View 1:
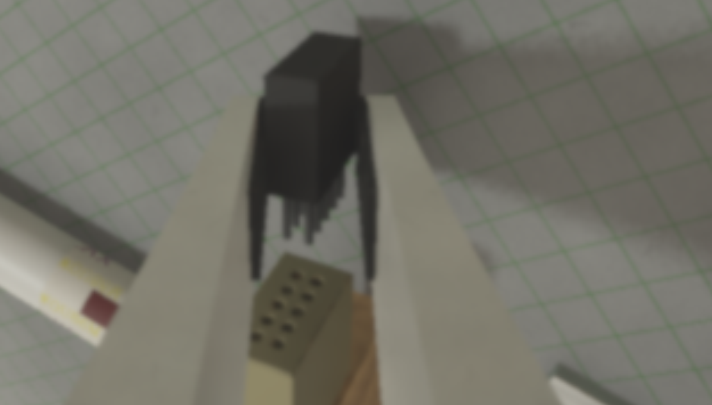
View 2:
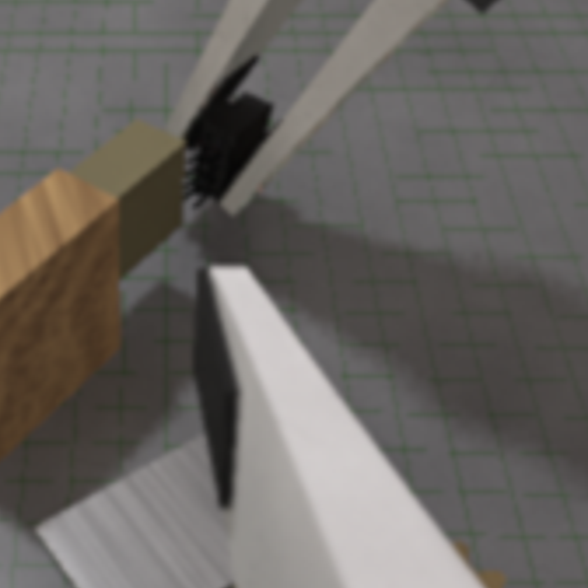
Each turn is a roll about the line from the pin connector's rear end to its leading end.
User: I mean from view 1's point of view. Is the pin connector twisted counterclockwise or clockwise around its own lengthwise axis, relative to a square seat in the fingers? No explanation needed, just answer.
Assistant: Clockwise

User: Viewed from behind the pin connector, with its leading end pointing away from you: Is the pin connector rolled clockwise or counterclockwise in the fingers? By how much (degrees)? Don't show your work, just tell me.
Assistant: 22° clockwise

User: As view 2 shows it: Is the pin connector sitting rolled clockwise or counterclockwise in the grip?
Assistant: Counterclockwise

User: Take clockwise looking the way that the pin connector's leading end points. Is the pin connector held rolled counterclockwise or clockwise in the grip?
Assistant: Clockwise
